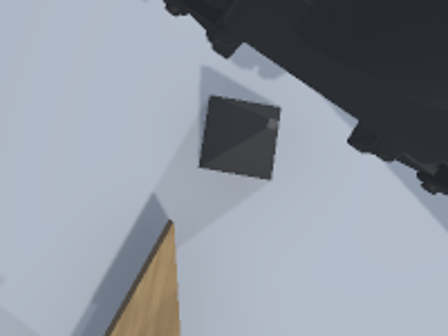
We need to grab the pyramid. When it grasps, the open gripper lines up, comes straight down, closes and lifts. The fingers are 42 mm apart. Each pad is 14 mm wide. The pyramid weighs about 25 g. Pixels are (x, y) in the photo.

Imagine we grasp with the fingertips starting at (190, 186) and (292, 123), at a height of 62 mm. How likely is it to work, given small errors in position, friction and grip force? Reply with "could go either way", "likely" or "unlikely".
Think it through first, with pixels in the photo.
Way in: clear.
The fingers overlap it by 17 mm from their tips.
Width at the pads: 13 mm
Once gripped, the pads press on it about 15° from head-on.
Weight: about 25 g
Center of mass: (247, 134), 1 mm horizontally from the middle of where it's gripped
The pads can hold that.
Answer: likely
